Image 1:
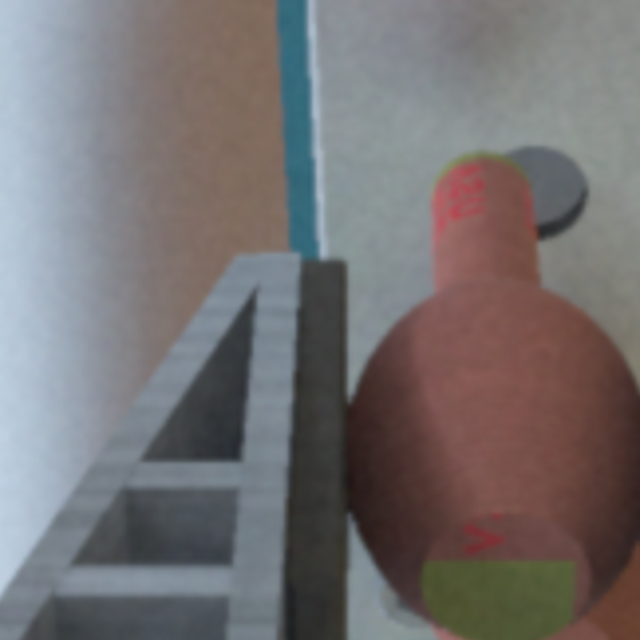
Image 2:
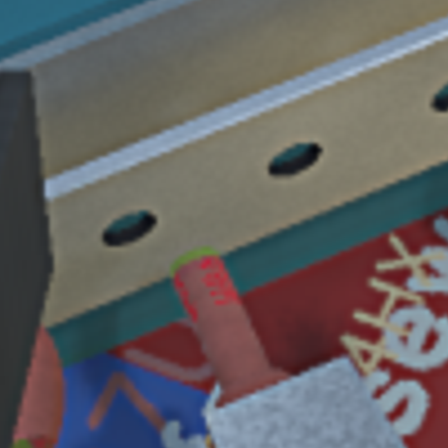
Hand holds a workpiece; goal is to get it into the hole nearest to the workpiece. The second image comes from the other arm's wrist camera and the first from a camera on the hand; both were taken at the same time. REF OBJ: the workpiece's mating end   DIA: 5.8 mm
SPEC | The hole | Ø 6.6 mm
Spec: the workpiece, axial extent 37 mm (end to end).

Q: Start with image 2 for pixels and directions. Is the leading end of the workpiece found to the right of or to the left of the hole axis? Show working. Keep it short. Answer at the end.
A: Tip at (193, 261), hole at (128, 229)
Gap along the axis ≈ 8.7 mm
Pushed straight in, it lands at (164, 198)
Its miss has a component of 45.0 px right
Scale that way ≈ 8.96 px/mm
Offset = 45.0 / 8.96 = 5.0 mm
Answer: Right

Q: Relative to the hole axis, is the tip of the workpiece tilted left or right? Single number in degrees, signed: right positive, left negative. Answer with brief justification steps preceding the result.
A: Tip at (193, 261)
10 mm back along its center line: (227, 338)
If it were straight, that would be at (227, 338)
The difference has a component of 0.0 px left
At about 9.35 px/mm, that's 0.0 / 9.35 = 0.0 mm
Its tail end leans asin(0.0 / 10) = 0° that way
Answer: 0

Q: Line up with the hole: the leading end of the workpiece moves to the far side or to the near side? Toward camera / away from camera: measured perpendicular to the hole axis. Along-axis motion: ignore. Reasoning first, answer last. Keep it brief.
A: Image 2: tip at (193, 261), hole at (128, 229)
Image 1: tip at (481, 193), hole at (533, 194)
Let g be the gap along the axis, d the offset away from image 2's camera, and s the offset to the right in image 2
s ≈ 5.0 mm
In image 2 it looks 6.1 mm out along the axis: 0.88 g + 0.48 d - 0.01 s = 6.1
In image 1 it looks -3.0 mm across the axis (right is positive): 1.0 d + 0.04 s = -3.0
Solving: g = 8.7 mm, d = -3.2 mm
Answer: Far side
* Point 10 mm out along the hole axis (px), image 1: (541, 277)
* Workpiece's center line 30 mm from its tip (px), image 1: (500, 495)
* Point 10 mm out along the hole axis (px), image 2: (160, 302)
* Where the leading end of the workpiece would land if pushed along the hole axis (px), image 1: (477, 124)

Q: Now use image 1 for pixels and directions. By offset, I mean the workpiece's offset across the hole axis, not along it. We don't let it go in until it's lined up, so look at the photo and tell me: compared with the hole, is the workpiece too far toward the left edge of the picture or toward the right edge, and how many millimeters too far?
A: Toward the left edge, 3.1 mm

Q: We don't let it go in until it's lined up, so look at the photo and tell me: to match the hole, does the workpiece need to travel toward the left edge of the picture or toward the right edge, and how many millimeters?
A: Toward the right edge, 3.1 mm
